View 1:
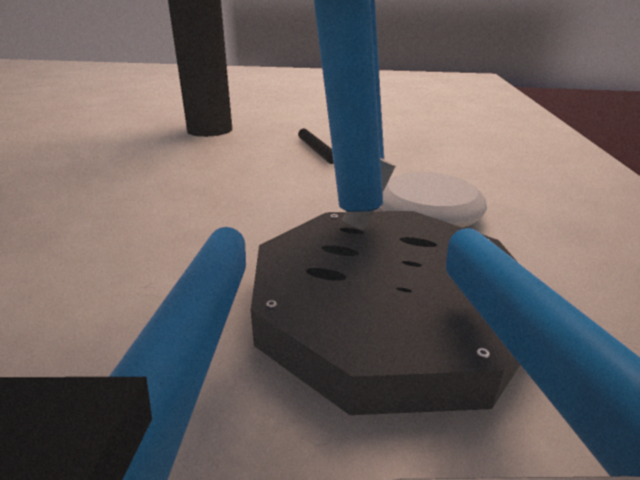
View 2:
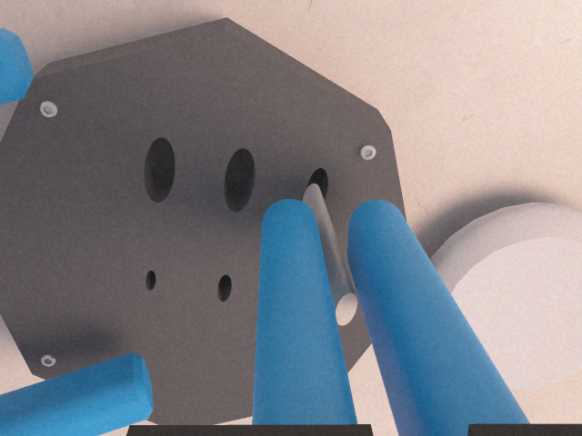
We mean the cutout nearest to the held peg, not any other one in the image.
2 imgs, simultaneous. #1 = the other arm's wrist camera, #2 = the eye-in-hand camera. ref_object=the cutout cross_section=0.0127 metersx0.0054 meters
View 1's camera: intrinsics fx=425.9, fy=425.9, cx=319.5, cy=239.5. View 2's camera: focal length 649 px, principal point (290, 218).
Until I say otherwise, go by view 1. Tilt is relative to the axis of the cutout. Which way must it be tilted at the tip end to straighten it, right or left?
right
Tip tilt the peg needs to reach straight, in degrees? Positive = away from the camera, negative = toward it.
+7°
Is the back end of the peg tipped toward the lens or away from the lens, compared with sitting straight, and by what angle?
Away from the lens, 7°
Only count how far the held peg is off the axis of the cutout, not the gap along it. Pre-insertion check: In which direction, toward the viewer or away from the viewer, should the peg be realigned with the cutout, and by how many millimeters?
Away from the viewer, 1.8 mm
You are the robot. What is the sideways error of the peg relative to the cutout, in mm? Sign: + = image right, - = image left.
+0.7 mm
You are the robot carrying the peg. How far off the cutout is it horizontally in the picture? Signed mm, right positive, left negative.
+0.7 mm
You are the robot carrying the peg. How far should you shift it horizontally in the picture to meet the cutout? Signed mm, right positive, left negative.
-0.7 mm
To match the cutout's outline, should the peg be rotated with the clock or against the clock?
with
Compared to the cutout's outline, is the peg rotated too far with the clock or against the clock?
against
